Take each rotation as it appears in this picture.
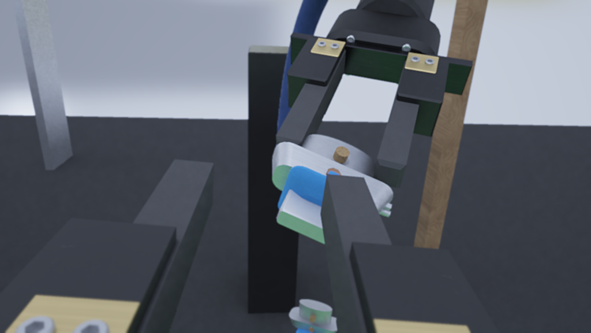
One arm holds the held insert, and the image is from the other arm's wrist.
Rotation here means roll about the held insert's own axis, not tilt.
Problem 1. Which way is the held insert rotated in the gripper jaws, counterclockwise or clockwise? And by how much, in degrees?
14 deg clockwise
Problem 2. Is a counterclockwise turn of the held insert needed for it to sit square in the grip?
yes
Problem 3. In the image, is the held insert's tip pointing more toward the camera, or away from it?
toward
